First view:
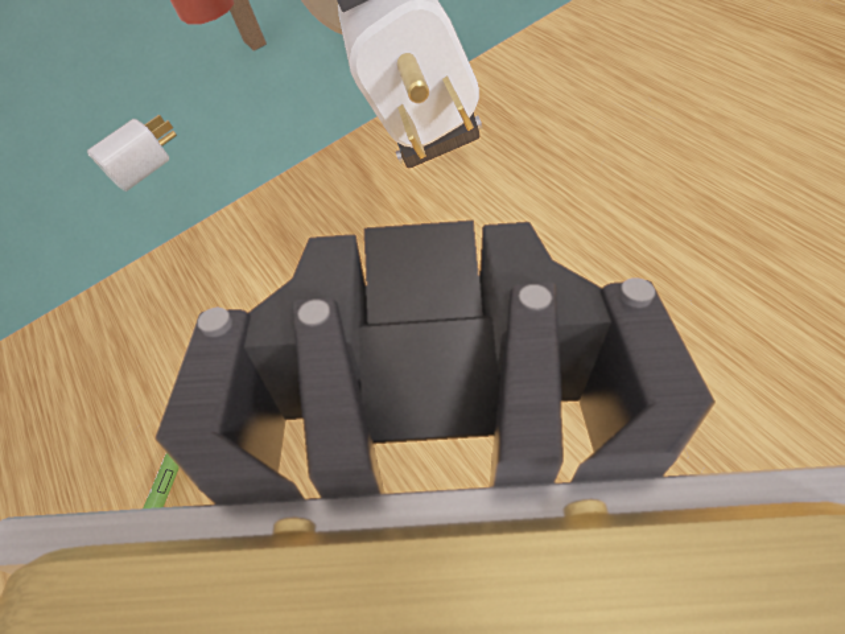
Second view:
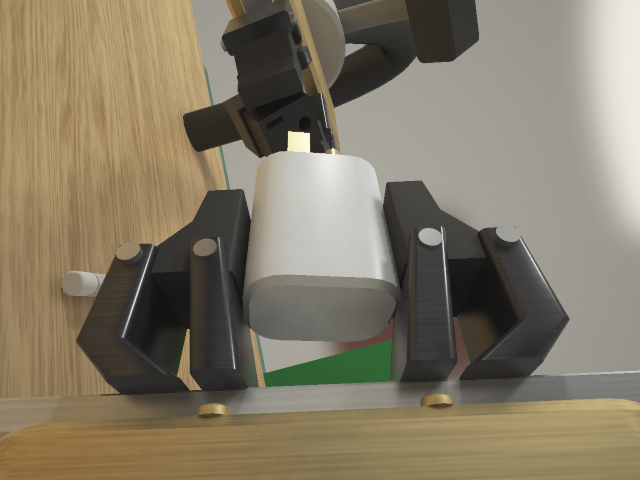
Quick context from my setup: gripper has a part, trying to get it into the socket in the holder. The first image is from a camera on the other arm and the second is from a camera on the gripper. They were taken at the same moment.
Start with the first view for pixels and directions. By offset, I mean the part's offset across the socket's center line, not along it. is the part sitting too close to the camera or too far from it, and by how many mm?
too far from the camera, 6.7 mm

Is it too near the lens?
No

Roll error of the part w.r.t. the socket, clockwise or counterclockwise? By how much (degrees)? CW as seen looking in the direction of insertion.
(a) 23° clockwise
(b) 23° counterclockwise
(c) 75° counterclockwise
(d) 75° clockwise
a

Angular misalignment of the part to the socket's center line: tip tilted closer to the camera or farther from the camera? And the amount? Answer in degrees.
Closer, 31°

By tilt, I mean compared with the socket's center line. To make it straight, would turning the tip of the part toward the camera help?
No

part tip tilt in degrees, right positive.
8

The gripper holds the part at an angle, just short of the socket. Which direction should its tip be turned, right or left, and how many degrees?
Left, 8 degrees
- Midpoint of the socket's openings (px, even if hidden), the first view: [419, 243]
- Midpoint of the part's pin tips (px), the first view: [431, 115]
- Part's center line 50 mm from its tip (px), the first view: [397, 33]
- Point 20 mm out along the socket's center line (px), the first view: [413, 151]
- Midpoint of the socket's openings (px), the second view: [292, 131]
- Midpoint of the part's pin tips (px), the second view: [313, 152]
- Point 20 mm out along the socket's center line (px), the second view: [317, 144]
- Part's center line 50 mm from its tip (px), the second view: [319, 285]
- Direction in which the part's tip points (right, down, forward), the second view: [-0.03, -0.76, 0.65]
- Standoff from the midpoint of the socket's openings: 0.0317 m
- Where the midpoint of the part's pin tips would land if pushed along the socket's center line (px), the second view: [273, 129]
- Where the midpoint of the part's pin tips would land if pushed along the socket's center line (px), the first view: [441, 252]

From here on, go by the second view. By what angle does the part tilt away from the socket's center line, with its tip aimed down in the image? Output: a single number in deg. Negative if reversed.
-29

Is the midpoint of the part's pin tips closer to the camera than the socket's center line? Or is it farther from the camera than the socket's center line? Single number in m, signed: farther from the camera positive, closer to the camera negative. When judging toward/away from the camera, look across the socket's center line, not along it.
-0.0075

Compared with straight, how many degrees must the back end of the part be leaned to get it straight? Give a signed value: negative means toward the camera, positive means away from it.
+12°

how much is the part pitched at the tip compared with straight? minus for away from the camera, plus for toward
-12°
